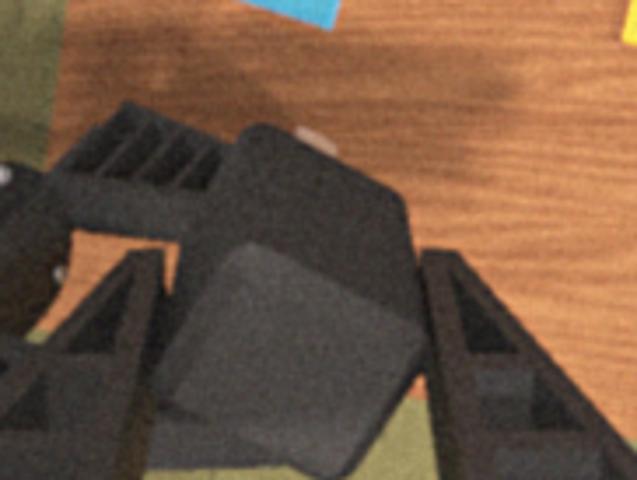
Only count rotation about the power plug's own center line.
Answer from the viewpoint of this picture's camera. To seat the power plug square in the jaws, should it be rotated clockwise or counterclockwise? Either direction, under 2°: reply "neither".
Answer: Counterclockwise
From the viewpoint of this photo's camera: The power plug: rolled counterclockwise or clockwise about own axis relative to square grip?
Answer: Clockwise
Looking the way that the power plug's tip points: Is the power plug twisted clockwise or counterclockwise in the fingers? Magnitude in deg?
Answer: Clockwise, 30°
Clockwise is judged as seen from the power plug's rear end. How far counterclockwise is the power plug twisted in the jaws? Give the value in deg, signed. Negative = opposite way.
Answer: -30
